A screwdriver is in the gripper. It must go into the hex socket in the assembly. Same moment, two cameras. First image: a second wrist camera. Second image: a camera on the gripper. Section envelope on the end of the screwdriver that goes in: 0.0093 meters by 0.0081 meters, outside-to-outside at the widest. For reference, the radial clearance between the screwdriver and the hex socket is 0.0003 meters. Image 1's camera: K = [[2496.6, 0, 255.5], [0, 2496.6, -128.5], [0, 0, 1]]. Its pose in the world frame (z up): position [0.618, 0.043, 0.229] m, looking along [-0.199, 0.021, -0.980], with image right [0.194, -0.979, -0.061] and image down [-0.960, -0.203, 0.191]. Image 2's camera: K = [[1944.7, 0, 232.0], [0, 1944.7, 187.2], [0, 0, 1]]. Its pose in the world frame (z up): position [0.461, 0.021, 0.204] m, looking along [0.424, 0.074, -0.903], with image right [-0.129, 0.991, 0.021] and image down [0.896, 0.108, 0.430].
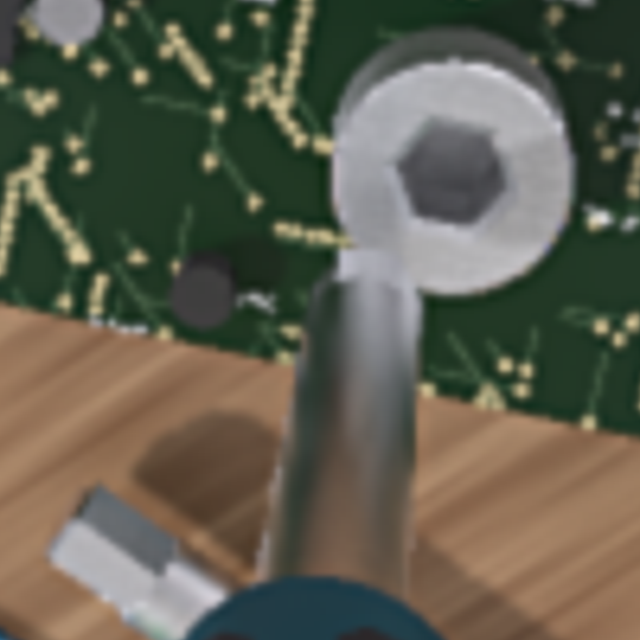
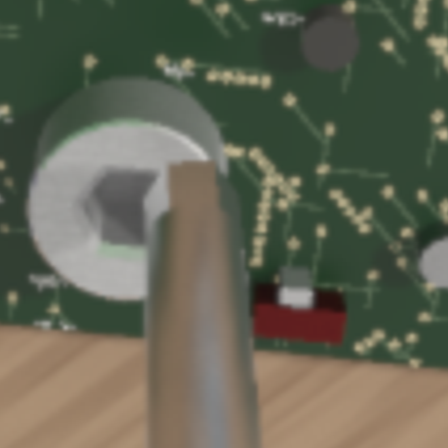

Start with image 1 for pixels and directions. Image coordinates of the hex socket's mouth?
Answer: (452, 180)

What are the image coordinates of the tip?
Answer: (366, 295)

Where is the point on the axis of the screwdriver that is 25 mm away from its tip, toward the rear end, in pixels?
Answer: (354, 397)

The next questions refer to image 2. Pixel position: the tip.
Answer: (191, 194)

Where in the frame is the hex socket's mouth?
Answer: (128, 213)

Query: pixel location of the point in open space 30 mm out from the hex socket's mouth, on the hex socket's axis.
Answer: (118, 358)

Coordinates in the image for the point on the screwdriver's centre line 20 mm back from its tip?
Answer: (197, 301)

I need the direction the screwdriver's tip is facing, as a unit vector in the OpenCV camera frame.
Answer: [-0.04, -0.48, 0.88]

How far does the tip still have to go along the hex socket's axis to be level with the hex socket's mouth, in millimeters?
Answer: 10.5 mm

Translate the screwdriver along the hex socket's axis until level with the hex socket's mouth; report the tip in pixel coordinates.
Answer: (191, 150)

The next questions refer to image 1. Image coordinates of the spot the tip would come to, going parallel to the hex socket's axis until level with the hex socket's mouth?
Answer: (368, 252)

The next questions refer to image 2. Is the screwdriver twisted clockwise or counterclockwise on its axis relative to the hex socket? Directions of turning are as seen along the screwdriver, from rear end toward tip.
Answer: Counterclockwise

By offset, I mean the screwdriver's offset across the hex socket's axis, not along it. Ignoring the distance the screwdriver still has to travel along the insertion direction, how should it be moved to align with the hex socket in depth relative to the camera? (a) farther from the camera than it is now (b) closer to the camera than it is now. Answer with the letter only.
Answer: a

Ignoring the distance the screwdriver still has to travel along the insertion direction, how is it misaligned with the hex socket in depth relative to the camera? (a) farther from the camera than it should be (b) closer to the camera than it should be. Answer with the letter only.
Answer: b

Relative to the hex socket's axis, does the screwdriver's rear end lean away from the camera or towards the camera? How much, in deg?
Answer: 3 degrees away

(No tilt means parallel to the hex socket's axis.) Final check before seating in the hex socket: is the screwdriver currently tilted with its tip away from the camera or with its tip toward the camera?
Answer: It is tilted with its tip 3° toward the camera.

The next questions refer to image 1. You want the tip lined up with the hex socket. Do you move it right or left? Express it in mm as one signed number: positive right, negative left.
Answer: 7.3

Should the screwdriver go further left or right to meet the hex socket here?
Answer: right
